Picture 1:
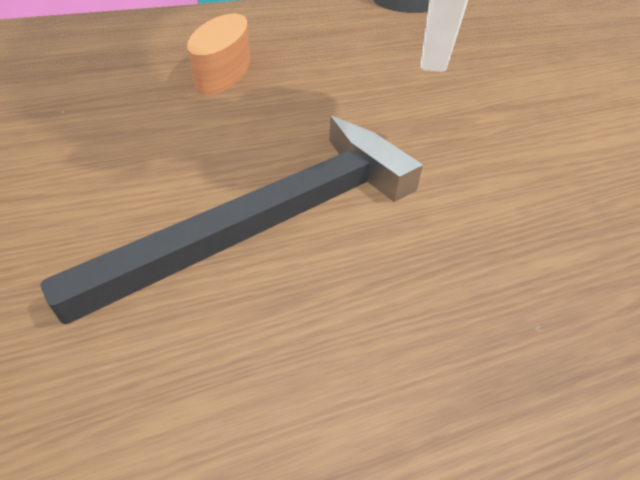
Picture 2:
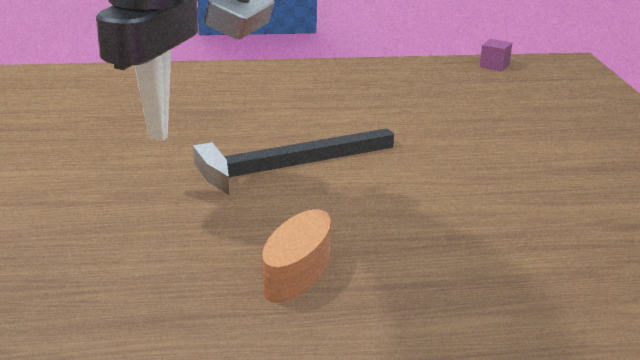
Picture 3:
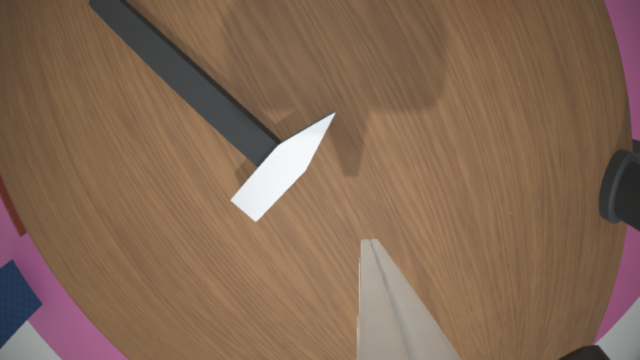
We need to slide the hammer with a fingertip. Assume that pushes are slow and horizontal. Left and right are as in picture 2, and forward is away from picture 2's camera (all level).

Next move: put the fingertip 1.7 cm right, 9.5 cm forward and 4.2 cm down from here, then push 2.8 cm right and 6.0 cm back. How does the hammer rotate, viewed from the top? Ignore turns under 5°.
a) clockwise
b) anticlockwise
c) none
b

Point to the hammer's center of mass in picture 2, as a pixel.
[226, 163]
